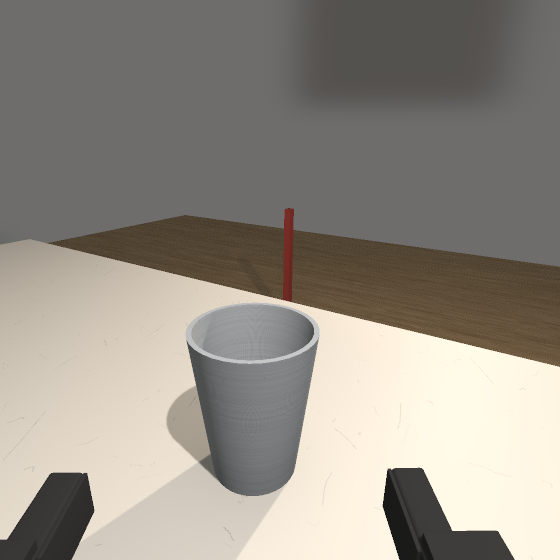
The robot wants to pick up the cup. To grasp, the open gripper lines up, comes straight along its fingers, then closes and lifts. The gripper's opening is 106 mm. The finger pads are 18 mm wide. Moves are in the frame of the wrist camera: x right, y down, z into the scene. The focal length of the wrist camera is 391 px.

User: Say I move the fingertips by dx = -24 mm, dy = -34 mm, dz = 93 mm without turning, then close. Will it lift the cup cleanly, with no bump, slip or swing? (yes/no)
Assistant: no

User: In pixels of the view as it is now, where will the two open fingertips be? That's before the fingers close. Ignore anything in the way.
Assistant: (125, 350) and (303, 350)

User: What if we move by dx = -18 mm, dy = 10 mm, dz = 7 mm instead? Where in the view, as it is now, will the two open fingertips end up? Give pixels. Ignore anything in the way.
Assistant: (51, 508) and (332, 503)

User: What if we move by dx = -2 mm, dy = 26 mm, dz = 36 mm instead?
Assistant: (126, 505) and (359, 501)

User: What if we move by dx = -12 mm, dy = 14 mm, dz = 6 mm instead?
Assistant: (68, 519) and (349, 514)

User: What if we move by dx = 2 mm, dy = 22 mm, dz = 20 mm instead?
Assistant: (119, 519) and (375, 515)
